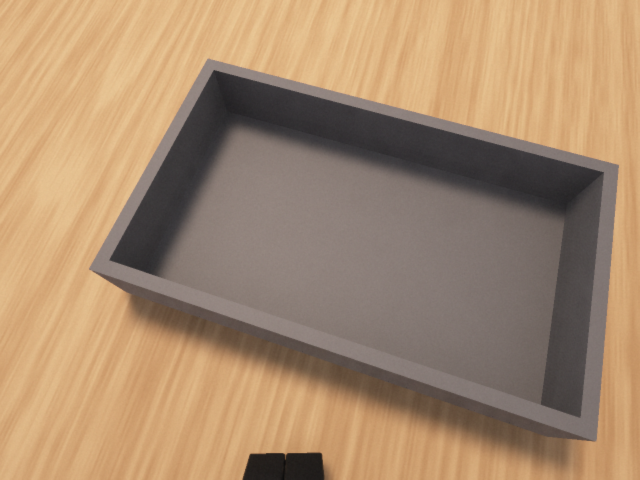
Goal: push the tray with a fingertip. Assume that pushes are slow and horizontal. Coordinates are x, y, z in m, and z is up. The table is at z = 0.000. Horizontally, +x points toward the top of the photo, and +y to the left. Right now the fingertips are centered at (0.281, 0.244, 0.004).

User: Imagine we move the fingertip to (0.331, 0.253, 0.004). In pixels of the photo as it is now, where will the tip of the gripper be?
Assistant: (260, 287)

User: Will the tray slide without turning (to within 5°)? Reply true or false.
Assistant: false
